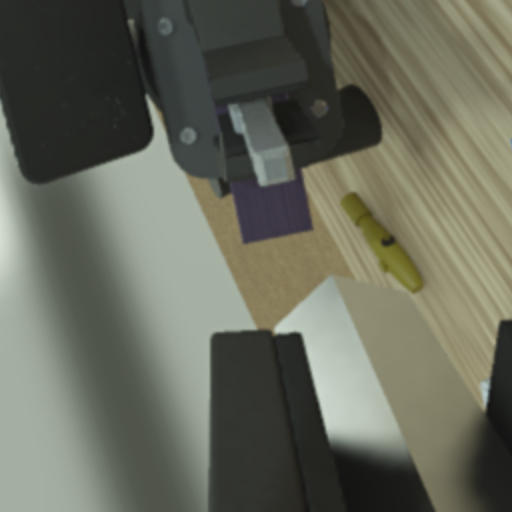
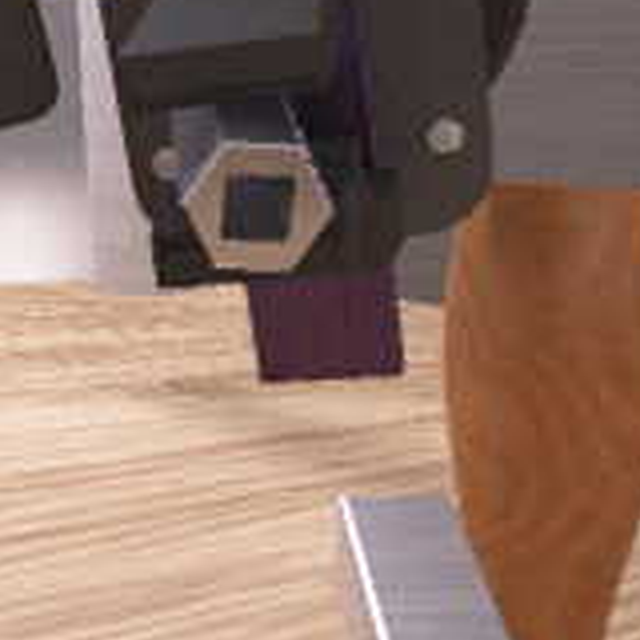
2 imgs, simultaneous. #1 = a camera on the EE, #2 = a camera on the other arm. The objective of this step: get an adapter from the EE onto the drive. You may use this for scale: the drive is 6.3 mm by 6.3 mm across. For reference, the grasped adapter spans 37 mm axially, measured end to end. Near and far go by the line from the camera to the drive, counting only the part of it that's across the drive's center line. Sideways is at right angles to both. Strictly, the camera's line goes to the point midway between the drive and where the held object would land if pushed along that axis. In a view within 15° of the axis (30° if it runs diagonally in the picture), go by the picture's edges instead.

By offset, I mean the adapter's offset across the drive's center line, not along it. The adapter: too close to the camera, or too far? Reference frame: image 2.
Too close
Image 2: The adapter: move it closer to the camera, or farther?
Farther
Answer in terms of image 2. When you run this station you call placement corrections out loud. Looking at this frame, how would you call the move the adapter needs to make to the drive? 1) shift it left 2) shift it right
2
